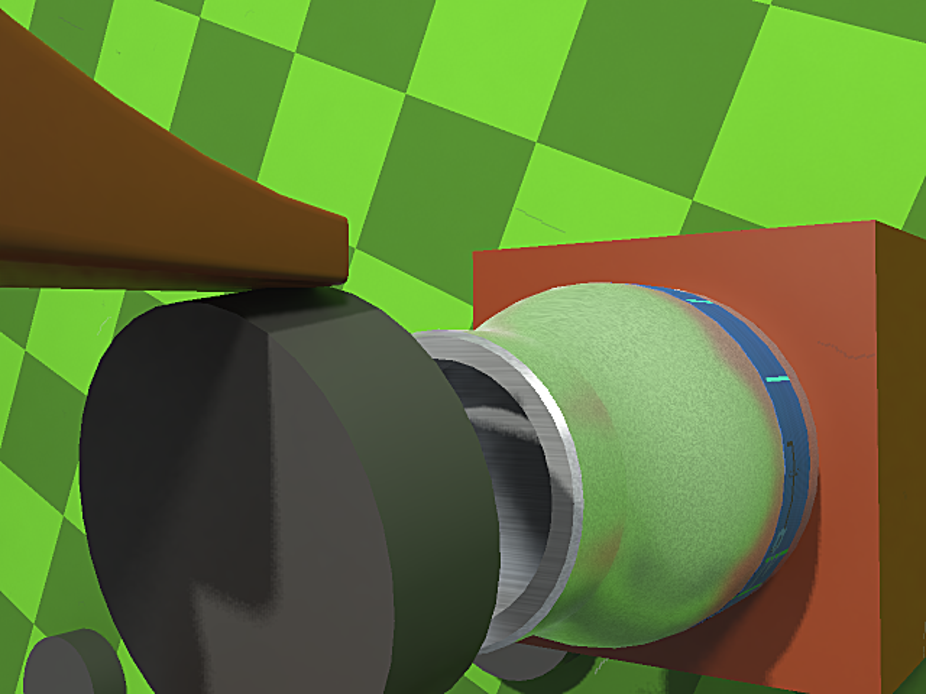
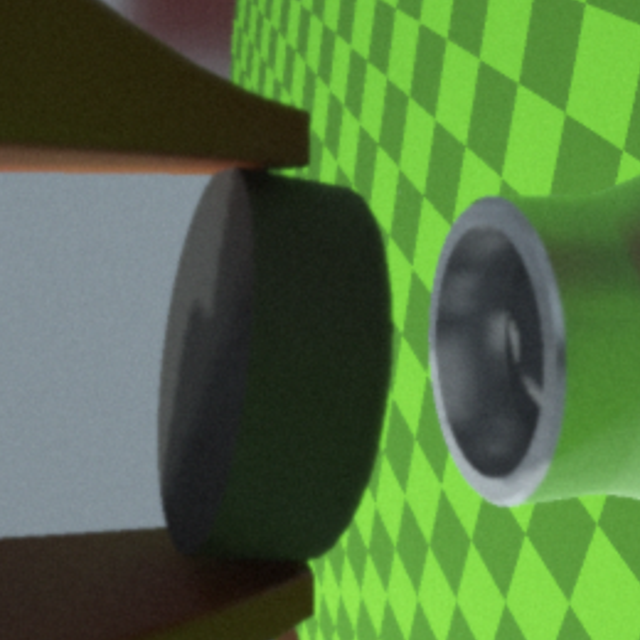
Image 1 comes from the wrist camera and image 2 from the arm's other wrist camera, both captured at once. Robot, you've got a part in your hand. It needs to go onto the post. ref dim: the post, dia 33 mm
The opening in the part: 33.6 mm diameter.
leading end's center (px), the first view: (327, 500)
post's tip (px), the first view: (435, 492)
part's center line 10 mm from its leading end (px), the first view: (236, 534)
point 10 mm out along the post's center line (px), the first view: (372, 504)
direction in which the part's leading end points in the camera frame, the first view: [0.64, -0.16, 0.75]
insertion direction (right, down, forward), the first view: [0.58, 0.00, 0.82]
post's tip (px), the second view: (483, 351)
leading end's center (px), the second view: (313, 372)
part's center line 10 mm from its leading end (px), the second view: (217, 360)
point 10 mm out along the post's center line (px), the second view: (393, 357)
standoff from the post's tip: 18.0 mm
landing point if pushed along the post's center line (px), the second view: (477, 363)
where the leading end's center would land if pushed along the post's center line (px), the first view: (447, 479)

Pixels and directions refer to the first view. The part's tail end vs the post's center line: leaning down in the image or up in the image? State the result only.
down

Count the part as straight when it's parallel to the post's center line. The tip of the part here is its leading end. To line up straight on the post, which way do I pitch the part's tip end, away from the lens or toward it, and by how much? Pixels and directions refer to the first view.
Away from the lens, 7°

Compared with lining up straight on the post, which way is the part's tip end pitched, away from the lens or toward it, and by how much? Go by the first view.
Toward the lens, 7°

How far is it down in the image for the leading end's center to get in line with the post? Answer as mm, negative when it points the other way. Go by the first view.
1.1

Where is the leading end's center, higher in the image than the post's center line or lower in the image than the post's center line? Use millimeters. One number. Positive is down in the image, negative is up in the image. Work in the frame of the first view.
-1.1

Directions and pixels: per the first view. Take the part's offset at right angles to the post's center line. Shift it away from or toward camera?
Away
